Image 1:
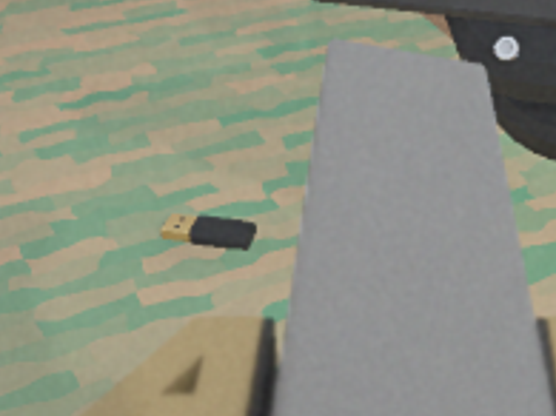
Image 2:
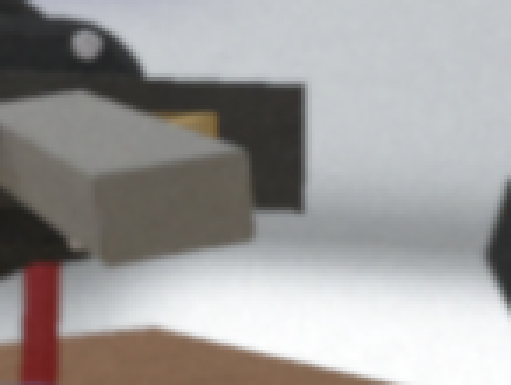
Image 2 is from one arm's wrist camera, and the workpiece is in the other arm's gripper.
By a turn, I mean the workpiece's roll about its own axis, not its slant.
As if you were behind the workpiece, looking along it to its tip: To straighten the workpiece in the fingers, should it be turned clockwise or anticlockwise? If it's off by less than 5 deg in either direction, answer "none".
Anticlockwise

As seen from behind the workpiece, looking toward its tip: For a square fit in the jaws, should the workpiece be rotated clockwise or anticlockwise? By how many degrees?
Anticlockwise, 10.9 deg

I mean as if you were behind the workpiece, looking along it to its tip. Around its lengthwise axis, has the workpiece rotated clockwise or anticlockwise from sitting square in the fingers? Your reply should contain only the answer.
Clockwise

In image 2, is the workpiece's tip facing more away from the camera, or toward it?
Toward
